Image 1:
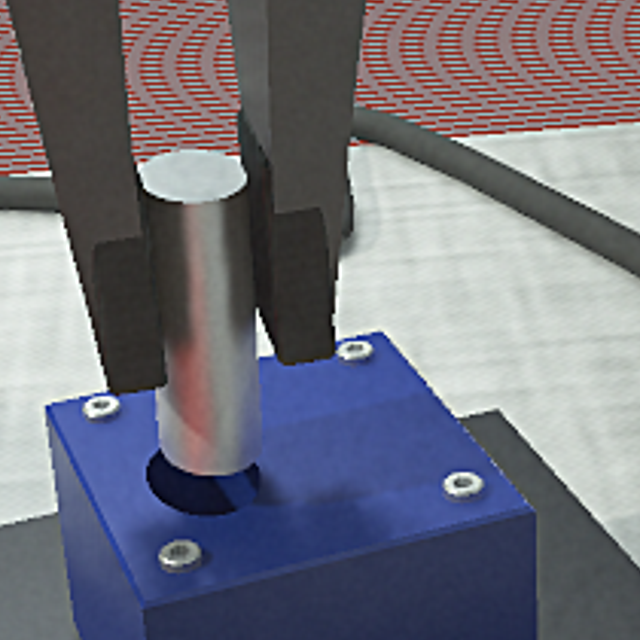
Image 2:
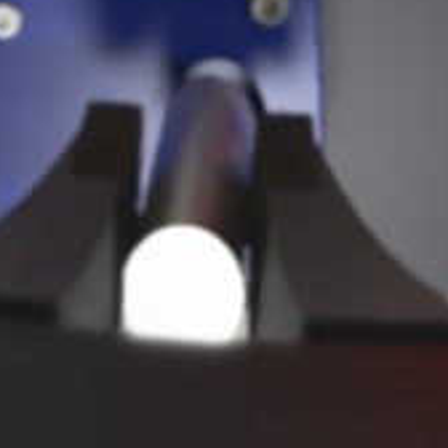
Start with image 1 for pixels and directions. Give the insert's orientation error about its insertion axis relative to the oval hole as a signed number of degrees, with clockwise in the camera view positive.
7°

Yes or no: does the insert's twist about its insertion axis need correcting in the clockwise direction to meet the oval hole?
No

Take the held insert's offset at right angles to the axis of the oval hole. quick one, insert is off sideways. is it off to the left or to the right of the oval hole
to the right

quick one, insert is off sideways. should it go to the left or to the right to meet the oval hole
to the left

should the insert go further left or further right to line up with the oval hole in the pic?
further left

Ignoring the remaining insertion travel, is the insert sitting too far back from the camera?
No.

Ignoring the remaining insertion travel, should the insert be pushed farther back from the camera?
Yes.

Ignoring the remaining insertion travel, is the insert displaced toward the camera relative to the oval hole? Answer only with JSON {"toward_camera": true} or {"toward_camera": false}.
{"toward_camera": true}

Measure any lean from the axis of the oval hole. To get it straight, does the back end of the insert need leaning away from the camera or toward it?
Toward the camera

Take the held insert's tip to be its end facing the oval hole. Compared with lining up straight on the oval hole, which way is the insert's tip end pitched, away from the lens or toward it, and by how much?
Toward the lens, 3°
